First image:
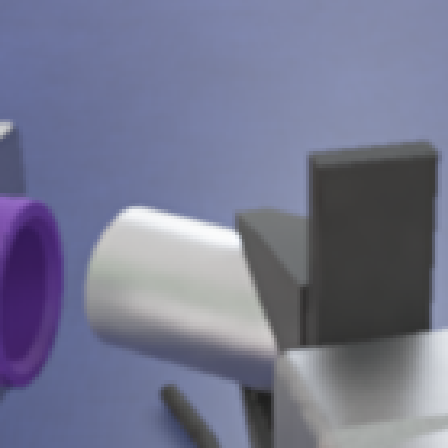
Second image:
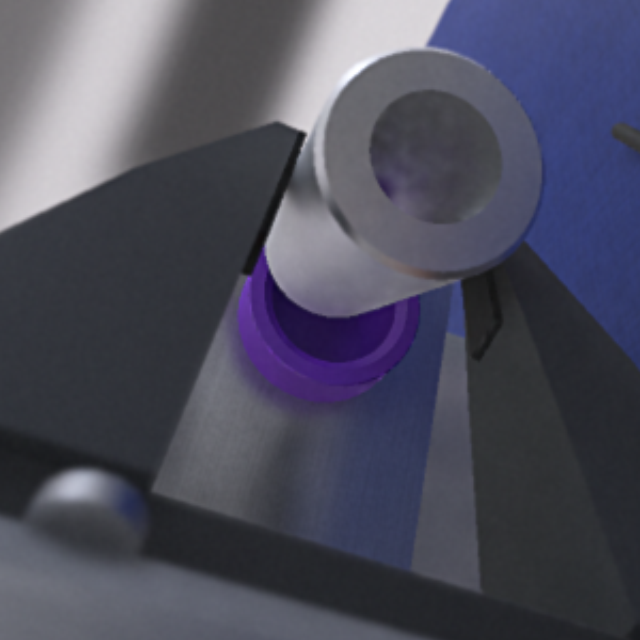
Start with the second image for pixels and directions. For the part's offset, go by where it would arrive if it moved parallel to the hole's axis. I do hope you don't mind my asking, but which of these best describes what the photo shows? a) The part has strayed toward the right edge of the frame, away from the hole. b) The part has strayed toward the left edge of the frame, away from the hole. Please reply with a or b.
b
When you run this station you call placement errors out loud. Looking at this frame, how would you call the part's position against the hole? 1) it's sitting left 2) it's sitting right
1
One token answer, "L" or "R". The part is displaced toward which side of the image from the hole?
L
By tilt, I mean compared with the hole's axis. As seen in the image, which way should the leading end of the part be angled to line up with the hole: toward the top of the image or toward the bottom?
bottom
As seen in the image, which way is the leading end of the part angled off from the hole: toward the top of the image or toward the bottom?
top
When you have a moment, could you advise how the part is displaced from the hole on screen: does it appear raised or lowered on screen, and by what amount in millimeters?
Raised, 1 mm
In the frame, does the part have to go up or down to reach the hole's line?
It has to go down in the frame.
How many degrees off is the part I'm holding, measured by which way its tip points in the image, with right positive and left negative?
3°
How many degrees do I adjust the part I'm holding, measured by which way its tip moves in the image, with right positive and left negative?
-3°
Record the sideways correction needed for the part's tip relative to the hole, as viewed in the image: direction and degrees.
Left, 3°
